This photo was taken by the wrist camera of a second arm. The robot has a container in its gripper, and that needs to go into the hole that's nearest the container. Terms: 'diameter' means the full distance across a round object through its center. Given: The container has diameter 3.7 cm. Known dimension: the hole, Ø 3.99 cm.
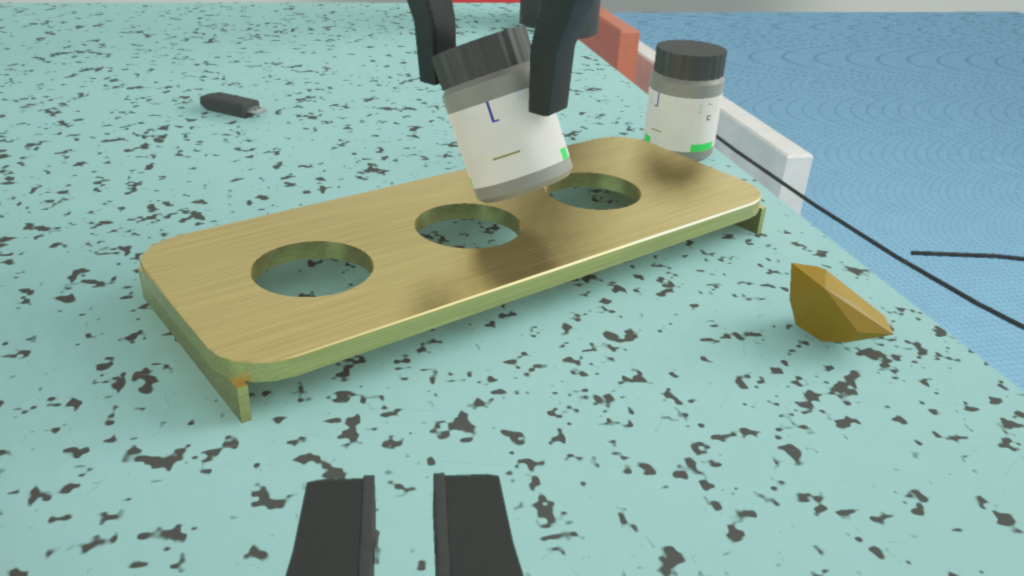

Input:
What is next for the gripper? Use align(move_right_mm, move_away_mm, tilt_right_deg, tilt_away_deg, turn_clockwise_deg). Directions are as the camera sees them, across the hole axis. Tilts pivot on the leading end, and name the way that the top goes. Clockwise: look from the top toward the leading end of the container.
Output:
align(-20.9, -3.2, 21, -16, 0)
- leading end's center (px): [526, 187]
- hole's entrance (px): [468, 224]
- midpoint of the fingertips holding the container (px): [491, 93]
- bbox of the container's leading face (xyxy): [483, 173, 568, 203]
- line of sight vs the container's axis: 83°
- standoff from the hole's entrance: 14.3 mm
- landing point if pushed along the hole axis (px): [524, 223]
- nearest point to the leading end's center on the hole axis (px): [469, 188]
